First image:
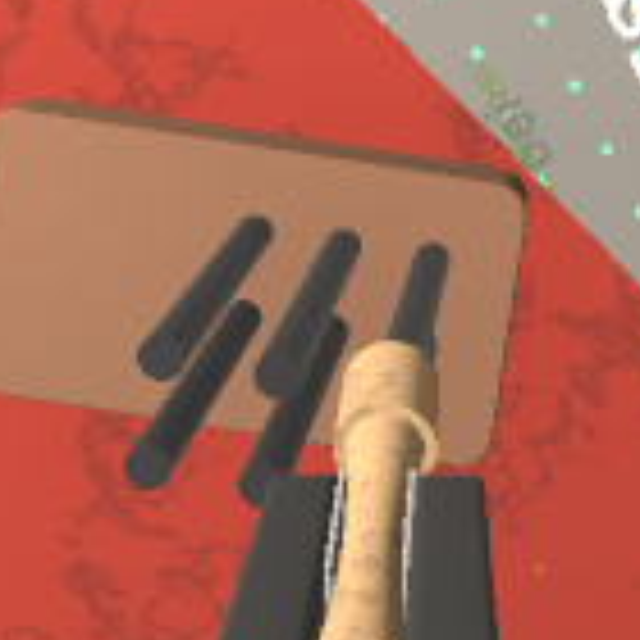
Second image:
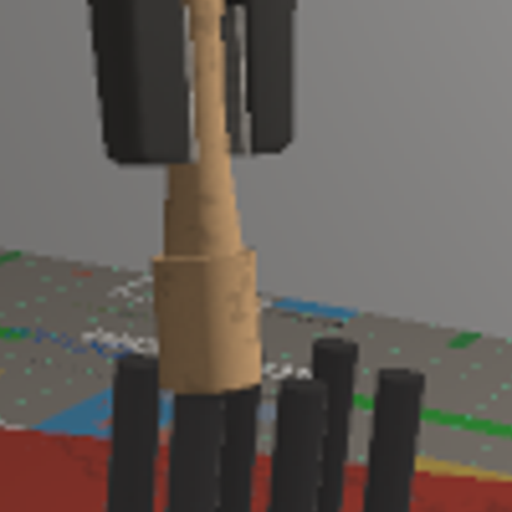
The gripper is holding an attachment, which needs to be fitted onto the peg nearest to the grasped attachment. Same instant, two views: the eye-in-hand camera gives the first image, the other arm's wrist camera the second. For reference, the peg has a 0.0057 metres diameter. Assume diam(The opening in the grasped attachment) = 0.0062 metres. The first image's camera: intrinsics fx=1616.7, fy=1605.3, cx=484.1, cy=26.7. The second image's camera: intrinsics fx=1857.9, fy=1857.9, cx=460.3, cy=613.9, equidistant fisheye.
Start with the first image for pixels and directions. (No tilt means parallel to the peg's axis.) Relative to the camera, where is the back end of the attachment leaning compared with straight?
Away from the camera
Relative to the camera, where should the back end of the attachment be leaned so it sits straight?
Toward the camera
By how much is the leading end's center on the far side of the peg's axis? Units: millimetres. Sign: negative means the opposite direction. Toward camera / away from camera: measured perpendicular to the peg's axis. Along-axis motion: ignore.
-1.9
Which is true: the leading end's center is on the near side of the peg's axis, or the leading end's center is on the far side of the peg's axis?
near side
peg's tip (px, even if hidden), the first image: (392, 394)
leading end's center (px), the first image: (391, 382)
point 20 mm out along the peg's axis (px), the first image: (373, 460)
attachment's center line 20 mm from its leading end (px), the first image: (381, 478)
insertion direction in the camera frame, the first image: [0.04, -0.12, 0.99]
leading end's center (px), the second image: (211, 384)
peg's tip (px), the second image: (199, 394)
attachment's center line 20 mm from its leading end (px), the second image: (199, 201)
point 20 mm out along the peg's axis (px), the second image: (214, 215)
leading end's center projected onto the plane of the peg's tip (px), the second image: (209, 399)
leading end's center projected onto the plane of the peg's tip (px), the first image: (393, 378)
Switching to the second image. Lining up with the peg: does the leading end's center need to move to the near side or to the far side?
far side
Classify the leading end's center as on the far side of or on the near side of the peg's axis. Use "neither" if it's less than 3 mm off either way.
neither
